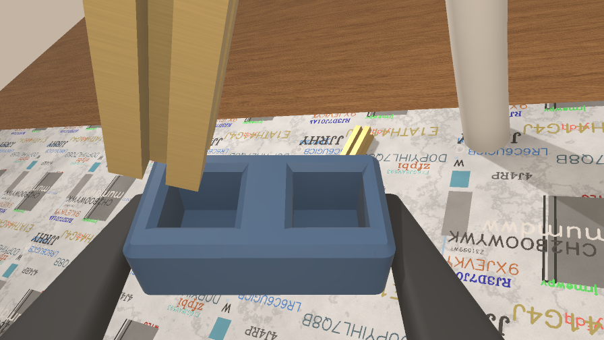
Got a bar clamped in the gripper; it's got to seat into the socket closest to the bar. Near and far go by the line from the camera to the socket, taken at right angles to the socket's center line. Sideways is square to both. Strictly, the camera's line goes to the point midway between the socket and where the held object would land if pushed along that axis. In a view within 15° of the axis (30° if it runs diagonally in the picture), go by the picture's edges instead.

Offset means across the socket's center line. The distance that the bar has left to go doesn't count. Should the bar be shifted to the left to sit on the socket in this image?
No
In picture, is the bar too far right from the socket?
No
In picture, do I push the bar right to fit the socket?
Yes
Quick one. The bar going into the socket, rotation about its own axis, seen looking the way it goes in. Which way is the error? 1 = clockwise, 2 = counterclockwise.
1
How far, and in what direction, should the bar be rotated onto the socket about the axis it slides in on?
3 degrees counterclockwise
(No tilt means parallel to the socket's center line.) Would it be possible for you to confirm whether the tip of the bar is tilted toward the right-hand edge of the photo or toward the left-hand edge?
It is tilted toward the left-hand edge.
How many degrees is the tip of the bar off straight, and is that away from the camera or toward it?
15°, away from the camera
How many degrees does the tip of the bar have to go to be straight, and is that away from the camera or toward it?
15°, toward the camera
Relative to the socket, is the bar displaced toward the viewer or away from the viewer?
Toward the viewer
